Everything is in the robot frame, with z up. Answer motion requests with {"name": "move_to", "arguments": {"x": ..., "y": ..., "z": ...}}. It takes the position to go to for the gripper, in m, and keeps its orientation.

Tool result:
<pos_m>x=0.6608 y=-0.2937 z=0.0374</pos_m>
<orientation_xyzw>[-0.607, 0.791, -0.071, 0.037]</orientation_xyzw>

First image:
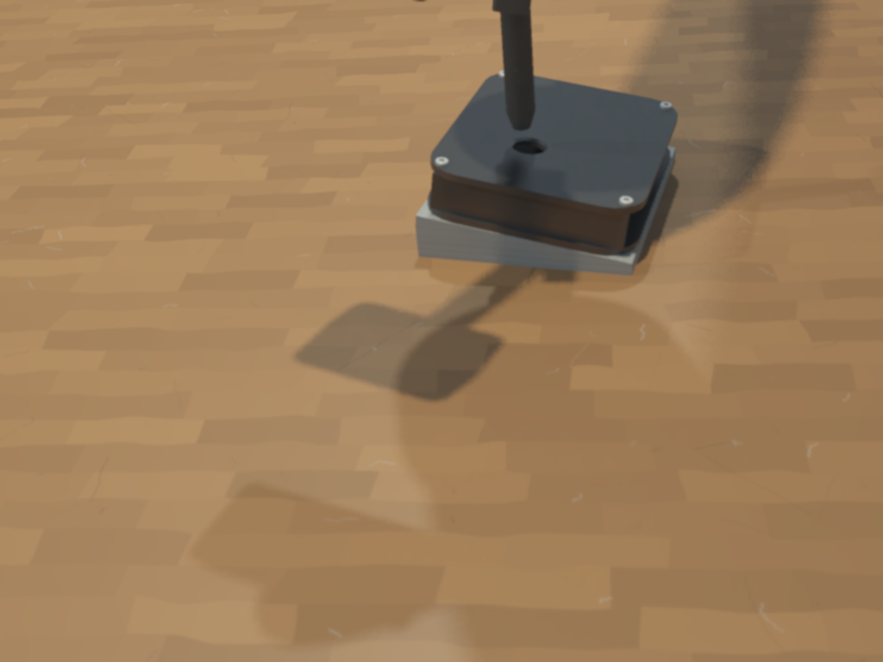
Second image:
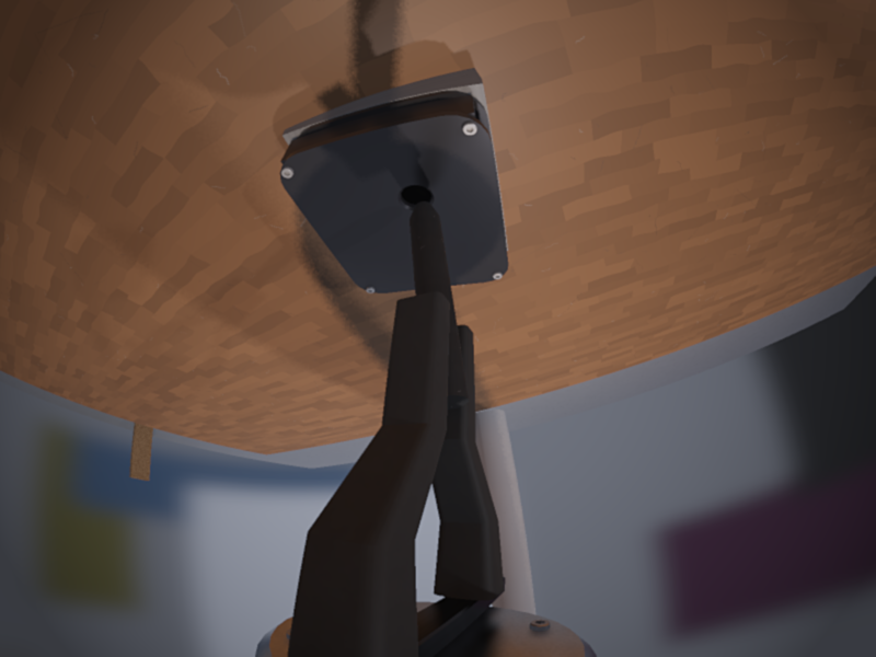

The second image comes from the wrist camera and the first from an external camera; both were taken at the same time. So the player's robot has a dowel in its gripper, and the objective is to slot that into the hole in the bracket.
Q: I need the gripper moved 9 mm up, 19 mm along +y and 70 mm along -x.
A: {"name": "move_to", "arguments": {"x": 0.5908, "y": -0.2747, "z": 0.0464}}
